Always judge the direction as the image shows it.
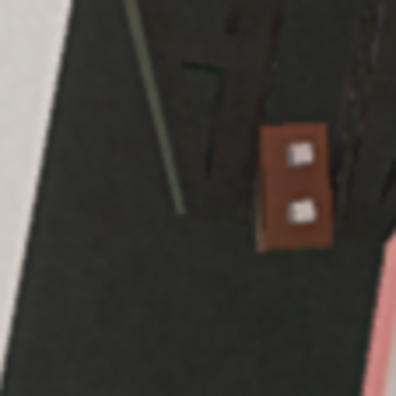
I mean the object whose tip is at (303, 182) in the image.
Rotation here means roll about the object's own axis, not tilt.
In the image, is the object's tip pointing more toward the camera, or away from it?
Toward
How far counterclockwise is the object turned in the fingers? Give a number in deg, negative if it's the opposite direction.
11
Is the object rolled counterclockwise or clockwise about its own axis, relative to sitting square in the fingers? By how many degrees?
Counterclockwise, 11°
